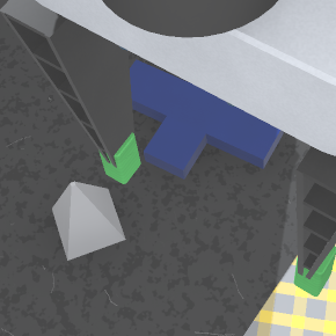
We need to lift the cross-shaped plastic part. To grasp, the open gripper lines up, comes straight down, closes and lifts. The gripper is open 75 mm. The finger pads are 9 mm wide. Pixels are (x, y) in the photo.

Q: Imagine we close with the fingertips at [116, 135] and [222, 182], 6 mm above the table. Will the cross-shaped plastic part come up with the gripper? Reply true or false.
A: true
